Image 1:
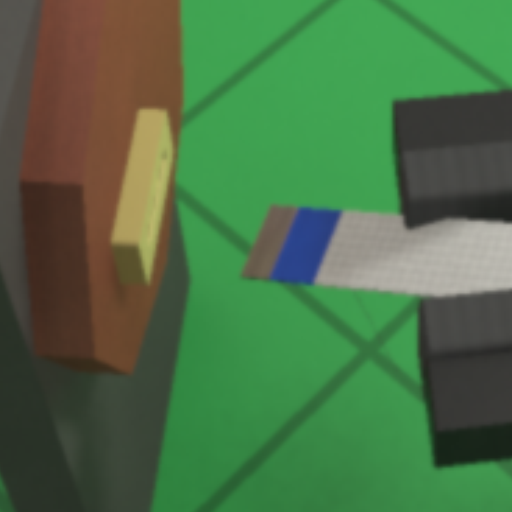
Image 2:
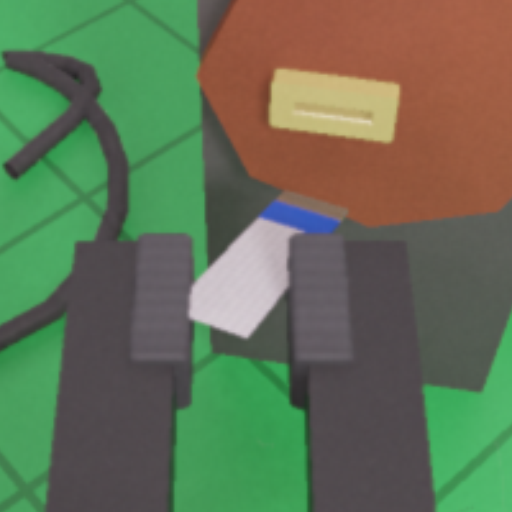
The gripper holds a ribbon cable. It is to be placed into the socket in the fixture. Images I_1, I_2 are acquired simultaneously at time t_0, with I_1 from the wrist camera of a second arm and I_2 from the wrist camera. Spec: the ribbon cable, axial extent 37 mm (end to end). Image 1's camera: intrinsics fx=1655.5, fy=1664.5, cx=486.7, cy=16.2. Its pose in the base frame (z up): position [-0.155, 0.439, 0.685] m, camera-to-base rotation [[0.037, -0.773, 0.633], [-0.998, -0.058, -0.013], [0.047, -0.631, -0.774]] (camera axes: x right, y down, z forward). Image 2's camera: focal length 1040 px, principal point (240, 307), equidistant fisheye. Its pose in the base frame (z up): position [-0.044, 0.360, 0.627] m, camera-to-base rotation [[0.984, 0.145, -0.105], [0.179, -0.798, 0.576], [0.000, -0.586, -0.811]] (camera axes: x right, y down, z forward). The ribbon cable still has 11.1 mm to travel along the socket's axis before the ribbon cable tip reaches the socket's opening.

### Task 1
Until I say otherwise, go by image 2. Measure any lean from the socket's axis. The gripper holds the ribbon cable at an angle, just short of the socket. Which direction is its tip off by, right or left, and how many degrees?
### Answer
Right, 15.6 degrees
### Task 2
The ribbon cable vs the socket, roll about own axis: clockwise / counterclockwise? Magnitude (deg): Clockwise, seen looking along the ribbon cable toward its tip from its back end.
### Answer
0.0 degrees
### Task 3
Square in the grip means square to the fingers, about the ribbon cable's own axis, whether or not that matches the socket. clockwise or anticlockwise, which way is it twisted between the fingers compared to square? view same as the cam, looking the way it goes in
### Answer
clockwise
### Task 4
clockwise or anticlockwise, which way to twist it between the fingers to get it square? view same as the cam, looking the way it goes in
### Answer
anticlockwise
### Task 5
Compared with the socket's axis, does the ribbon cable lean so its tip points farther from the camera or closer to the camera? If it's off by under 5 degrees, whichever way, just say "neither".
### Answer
Farther
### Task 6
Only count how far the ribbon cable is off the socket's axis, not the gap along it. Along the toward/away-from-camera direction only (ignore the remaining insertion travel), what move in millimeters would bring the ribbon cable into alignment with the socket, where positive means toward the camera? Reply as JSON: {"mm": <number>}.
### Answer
{"mm": 7.7}
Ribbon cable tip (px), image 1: (256, 240)
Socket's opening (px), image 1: (157, 196)
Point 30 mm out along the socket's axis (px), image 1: (415, 211)
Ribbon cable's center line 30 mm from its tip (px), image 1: (483, 261)
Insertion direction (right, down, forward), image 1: [-1.00, -0.06, -0.01]
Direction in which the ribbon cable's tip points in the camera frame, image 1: [-0.91, -0.02, 0.42]
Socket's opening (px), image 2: (332, 112)
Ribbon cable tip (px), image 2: (316, 201)
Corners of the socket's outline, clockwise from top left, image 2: (294, 103), (371, 113), (370, 122), (294, 112)
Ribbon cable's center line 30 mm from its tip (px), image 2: (232, 296)
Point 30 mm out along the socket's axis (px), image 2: (304, 269)
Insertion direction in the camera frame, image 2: [0.18, -0.80, 0.58]
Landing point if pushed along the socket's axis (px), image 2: (325, 148)
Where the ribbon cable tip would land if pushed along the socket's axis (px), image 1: (163, 235)
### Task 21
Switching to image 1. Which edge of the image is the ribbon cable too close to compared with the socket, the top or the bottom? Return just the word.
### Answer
bottom
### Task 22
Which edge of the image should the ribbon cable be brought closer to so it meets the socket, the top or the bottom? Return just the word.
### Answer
top
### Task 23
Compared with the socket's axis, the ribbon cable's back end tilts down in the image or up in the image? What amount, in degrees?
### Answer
Down, 1.3 degrees
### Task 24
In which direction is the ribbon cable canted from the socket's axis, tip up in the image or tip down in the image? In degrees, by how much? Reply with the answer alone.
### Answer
Up, 1.3 degrees
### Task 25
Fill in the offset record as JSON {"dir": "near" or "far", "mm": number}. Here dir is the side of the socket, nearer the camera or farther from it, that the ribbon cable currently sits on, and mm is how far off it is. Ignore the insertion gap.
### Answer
{"dir": "far", "mm": 6.2}
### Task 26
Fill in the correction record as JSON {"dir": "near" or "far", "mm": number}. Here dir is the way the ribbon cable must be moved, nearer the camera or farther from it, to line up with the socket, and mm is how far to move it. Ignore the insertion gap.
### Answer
{"dir": "near", "mm": 6.2}
